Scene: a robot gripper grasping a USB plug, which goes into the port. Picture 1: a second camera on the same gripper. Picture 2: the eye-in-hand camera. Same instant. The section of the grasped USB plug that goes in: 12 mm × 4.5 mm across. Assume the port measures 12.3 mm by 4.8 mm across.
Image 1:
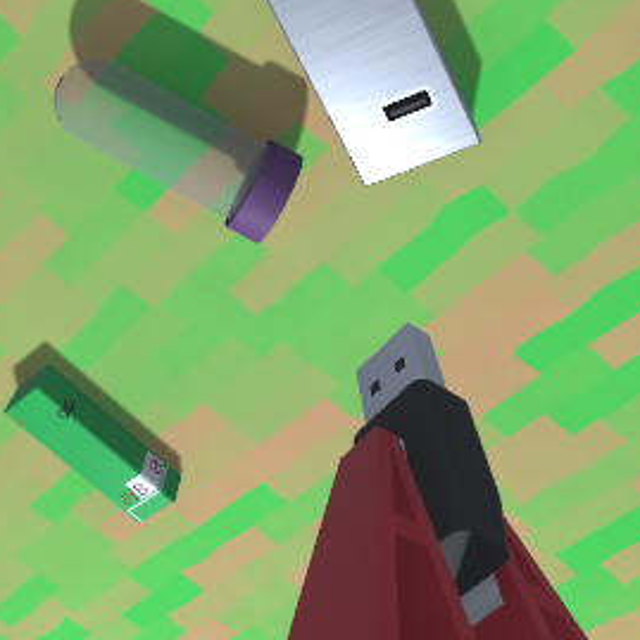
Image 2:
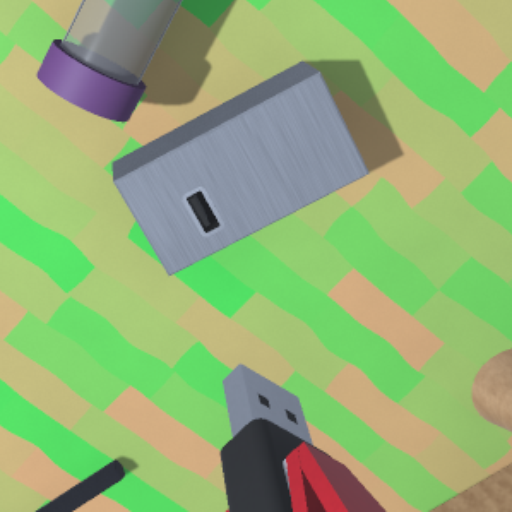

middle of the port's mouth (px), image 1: (407, 105)
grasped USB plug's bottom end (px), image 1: (392, 352)
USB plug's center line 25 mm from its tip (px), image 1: (432, 515)
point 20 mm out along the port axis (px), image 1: (412, 140)
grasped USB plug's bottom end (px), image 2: (260, 388)
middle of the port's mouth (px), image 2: (203, 212)
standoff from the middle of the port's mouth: 85.6 mm
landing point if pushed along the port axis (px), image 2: (190, 189)
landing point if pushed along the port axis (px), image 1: (379, 117)

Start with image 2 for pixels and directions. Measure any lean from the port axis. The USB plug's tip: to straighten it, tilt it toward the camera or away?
Away, by 7.5°.

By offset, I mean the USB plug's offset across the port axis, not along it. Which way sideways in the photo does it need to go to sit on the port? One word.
right

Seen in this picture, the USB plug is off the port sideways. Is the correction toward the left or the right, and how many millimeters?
Toward the right, 1.2 mm

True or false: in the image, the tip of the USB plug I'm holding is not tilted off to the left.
True

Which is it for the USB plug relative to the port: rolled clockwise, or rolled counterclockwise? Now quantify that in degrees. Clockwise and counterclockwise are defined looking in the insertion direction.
counterclockwise, 25.6°

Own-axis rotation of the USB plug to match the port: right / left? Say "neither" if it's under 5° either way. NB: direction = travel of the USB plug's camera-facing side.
right

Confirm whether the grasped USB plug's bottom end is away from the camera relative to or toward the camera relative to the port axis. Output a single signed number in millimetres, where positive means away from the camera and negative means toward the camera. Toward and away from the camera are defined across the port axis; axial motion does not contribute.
-7.8

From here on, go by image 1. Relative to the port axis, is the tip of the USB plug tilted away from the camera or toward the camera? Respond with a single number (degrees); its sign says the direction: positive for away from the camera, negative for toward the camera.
-3.1

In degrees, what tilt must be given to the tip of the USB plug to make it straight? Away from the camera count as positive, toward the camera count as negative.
+3.1°

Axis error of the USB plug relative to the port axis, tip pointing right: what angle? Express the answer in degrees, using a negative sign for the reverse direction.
-8.2

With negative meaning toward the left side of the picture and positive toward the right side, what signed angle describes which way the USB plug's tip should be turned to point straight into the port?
+8.2°
